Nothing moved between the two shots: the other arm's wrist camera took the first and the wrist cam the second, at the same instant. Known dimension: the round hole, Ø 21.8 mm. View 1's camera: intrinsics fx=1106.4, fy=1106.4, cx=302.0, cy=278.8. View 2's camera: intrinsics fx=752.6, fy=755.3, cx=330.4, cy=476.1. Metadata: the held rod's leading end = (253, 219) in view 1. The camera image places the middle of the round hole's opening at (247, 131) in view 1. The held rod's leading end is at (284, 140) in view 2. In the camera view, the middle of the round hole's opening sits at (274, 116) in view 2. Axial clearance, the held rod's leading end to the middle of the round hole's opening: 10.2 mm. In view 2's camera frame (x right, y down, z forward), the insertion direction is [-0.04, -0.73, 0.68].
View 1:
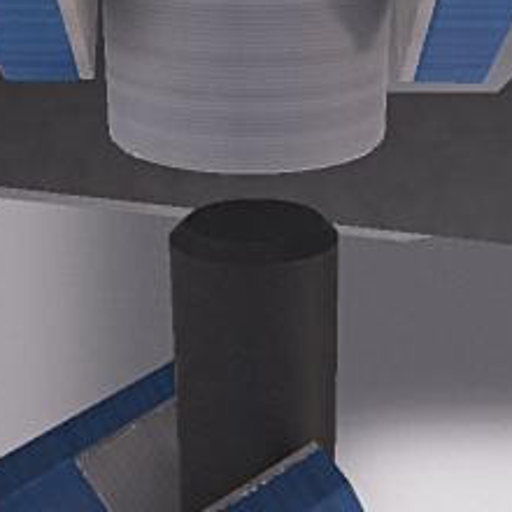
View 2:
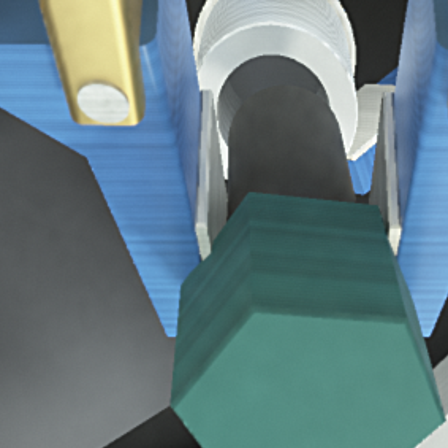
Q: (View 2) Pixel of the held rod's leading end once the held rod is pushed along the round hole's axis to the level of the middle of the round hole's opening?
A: (284, 117)
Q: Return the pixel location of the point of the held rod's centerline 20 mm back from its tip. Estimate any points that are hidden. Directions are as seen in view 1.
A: (255, 369)
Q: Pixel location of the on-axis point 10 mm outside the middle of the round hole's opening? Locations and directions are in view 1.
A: (247, 211)
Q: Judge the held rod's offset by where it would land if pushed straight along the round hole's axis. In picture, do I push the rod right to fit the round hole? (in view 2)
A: No
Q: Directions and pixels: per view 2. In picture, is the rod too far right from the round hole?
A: Yes
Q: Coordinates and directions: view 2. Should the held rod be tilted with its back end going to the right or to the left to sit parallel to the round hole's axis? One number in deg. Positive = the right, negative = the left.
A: -2
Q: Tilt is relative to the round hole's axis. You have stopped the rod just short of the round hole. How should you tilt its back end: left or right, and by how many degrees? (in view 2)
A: Left, 2°
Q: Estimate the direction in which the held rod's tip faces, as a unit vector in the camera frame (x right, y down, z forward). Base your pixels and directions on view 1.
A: [0.00, -0.93, -0.37]
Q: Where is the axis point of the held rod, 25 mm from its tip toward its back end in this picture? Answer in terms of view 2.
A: (291, 209)
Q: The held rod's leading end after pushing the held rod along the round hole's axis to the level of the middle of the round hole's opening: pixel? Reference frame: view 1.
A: (254, 136)
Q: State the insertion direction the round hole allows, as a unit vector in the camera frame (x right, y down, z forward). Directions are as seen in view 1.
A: [0.02, -0.91, -0.40]
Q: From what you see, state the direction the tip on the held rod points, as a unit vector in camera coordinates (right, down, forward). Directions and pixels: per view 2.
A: [-0.09, -0.73, 0.67]
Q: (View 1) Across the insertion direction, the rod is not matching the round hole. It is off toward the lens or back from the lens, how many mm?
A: Toward the lens, 1.9 mm.
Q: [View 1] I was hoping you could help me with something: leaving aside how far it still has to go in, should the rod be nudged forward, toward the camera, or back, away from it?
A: back
